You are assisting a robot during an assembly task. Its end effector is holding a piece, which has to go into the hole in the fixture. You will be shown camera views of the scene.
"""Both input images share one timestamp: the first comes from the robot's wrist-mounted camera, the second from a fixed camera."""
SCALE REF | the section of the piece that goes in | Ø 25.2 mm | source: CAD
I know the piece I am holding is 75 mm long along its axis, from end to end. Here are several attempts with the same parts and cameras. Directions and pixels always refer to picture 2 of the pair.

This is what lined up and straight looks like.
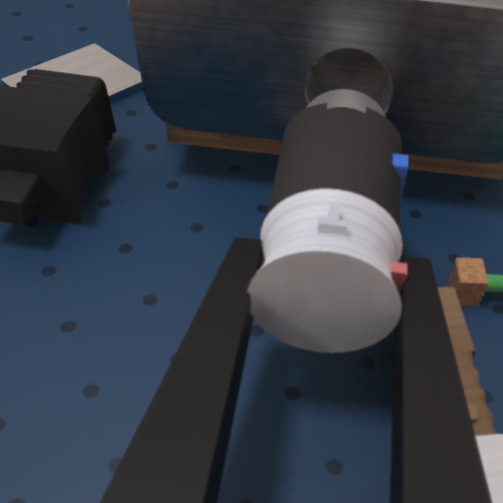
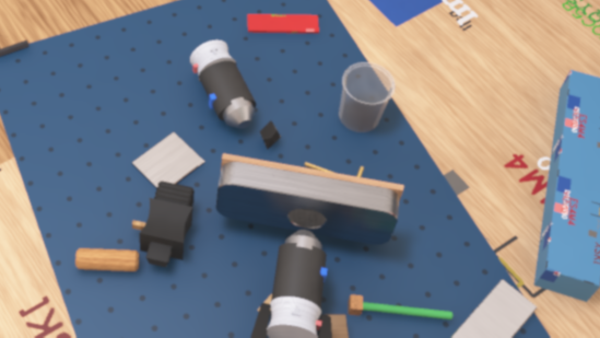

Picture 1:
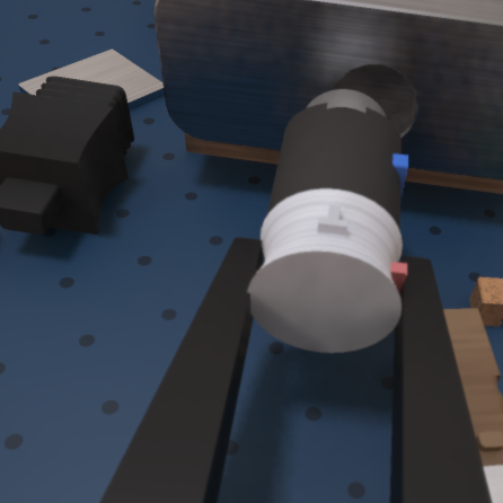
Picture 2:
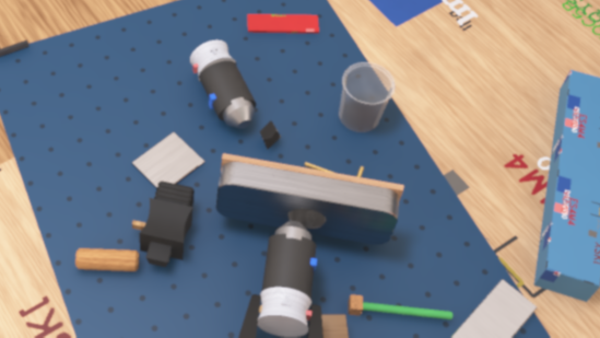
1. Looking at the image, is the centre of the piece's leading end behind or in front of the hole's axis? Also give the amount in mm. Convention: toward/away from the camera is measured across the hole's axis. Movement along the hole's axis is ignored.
1.7 mm in front
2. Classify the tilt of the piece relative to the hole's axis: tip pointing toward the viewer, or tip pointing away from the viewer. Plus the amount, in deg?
0°
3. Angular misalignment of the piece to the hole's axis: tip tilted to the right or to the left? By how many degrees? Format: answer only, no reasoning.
1° left
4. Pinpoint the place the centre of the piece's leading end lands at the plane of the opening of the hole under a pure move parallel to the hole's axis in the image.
[295, 215]
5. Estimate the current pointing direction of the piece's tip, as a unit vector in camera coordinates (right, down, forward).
[0.19, -0.78, 0.60]

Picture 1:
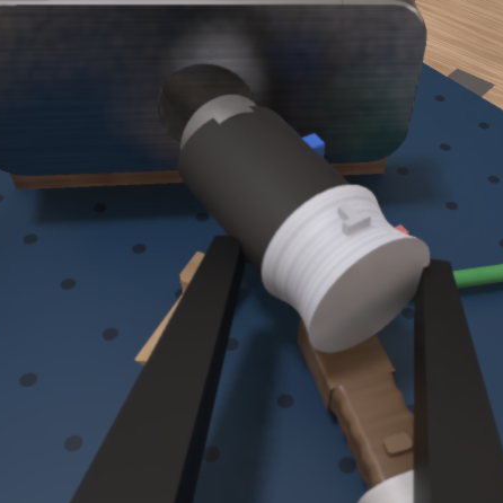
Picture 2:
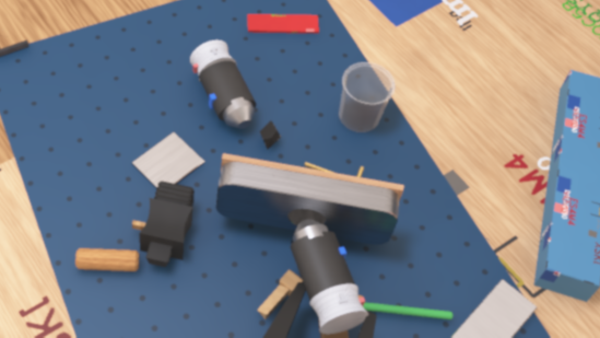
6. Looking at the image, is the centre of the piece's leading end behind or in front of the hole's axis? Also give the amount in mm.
2.0 mm behind
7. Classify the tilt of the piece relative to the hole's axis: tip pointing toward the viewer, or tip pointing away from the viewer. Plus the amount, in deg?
3° toward
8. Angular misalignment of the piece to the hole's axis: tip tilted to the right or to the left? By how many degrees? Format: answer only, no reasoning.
26° left
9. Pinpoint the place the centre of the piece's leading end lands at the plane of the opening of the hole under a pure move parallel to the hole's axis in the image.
[306, 220]
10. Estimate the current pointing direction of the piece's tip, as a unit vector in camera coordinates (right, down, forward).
[-0.26, -0.77, 0.58]

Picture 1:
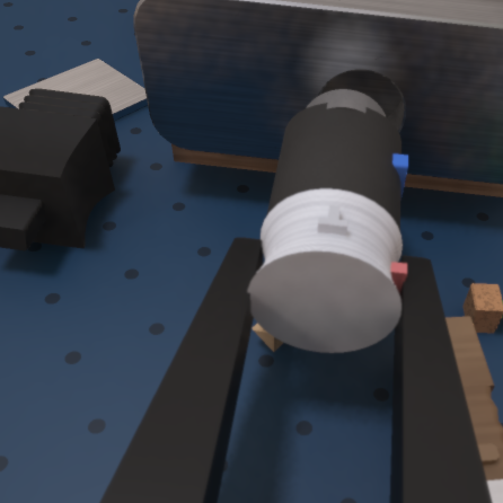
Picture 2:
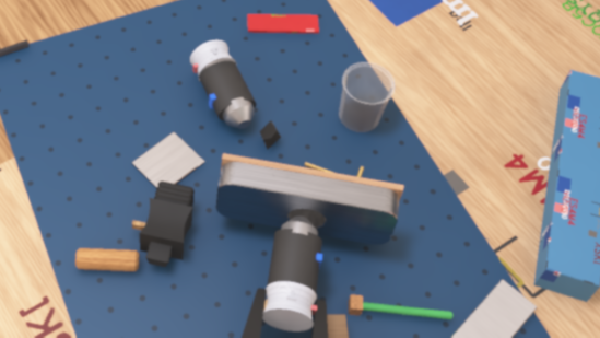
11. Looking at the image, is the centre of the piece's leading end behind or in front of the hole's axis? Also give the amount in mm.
1.1 mm in front
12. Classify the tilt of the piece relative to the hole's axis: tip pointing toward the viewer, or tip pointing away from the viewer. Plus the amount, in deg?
0°
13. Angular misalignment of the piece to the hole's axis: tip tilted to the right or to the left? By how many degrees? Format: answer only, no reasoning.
0°
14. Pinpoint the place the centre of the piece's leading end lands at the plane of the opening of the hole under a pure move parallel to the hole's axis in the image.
[301, 217]
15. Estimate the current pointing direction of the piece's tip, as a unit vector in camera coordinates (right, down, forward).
[0.20, -0.77, 0.60]

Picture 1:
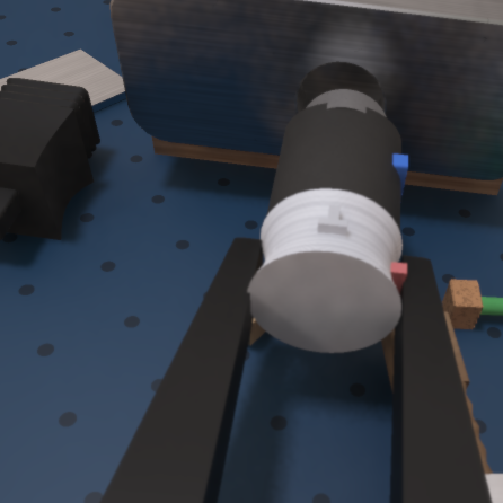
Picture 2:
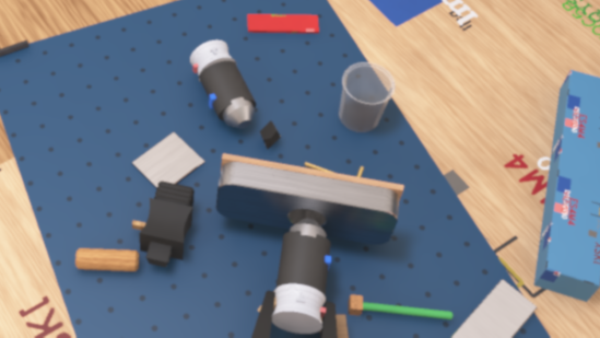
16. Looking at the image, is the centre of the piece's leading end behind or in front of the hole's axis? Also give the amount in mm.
0.9 mm behind
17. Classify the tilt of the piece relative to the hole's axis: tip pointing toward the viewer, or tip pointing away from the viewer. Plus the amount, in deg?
0°
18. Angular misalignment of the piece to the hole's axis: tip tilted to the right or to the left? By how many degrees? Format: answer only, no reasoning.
0°
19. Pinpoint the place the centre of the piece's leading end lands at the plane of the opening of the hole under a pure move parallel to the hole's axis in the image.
[309, 219]
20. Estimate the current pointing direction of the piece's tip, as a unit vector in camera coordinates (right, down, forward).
[0.20, -0.77, 0.60]

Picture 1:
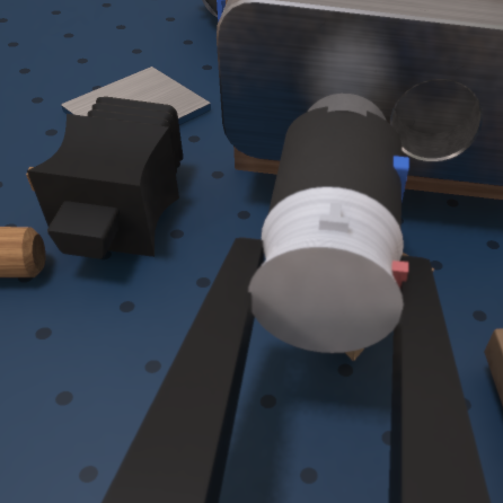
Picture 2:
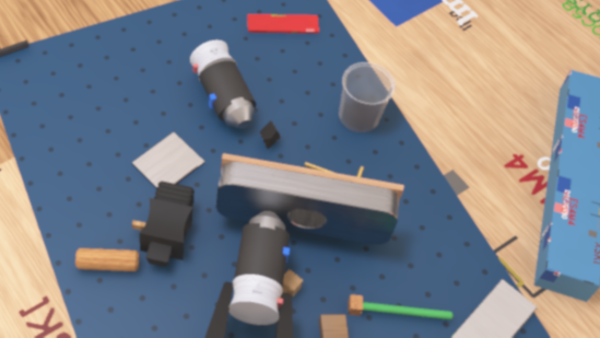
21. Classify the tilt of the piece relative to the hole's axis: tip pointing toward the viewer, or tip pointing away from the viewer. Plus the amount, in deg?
1° away
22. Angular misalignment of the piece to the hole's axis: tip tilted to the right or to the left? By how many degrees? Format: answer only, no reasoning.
0°
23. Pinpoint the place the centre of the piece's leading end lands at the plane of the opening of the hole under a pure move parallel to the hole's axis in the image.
[269, 212]
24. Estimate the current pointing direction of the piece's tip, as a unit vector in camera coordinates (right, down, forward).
[0.20, -0.76, 0.61]
